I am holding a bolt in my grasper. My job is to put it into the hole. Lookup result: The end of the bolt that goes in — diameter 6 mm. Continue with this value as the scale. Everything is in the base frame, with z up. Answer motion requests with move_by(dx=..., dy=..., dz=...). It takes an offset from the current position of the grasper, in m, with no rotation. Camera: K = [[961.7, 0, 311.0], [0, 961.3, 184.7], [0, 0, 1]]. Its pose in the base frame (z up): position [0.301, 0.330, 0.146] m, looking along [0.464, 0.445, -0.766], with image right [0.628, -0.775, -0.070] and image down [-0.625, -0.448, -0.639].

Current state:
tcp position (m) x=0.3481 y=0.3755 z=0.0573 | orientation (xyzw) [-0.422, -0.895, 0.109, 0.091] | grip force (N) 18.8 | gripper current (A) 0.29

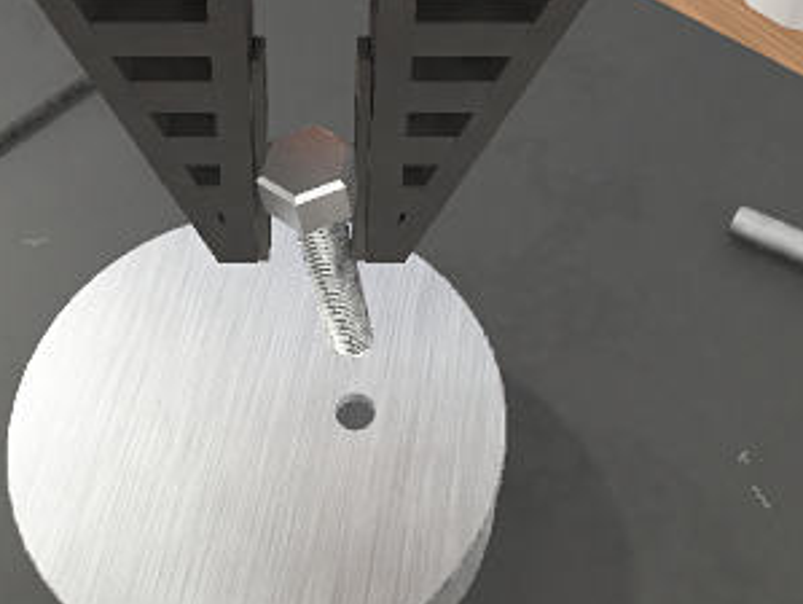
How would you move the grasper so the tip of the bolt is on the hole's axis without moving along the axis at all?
move_by(dx=0.0075, dy=0.0068, dz=0.0000)

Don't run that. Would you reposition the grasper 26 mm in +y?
move_by(dx=0.0000, dy=0.0260, dz=0.0000)
